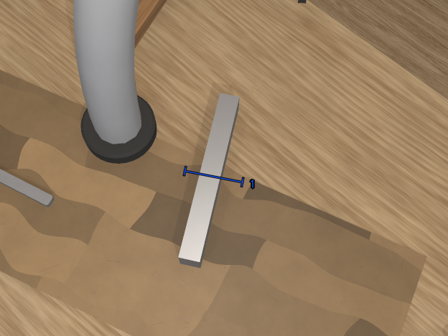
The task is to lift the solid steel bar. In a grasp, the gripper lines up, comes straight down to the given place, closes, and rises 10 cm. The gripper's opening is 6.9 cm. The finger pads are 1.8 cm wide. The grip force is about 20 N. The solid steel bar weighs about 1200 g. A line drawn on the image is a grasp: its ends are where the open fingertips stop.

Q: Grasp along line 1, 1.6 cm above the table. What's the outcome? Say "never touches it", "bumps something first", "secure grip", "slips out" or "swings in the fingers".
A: secure grip
